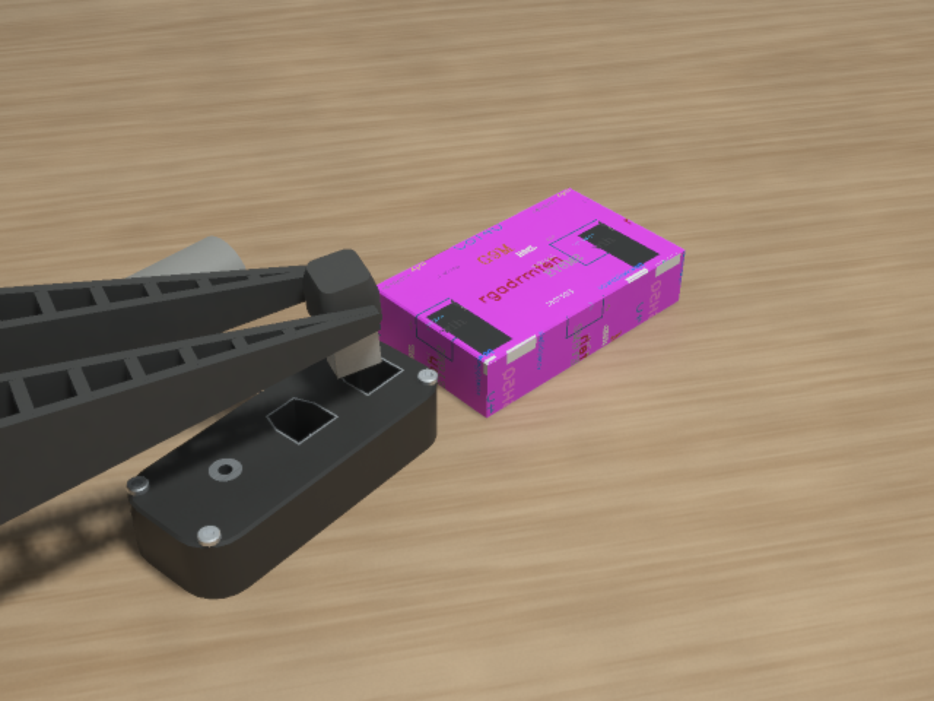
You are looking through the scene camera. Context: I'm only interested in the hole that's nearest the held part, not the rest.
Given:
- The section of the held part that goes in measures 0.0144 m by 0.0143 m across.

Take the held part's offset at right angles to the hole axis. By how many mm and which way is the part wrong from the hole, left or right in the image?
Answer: 5 mm left
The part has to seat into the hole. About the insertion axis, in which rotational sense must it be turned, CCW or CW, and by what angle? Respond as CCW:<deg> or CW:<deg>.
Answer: CCW:23.4
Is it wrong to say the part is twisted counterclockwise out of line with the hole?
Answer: Yes
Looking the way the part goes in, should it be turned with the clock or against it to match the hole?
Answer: Against it
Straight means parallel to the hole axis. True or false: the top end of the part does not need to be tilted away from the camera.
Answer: False
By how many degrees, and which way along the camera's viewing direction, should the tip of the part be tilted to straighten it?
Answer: 7.1° toward the camera
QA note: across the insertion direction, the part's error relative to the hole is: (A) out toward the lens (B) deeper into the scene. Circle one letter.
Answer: B
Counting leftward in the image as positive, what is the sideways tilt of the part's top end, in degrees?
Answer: 3.7°
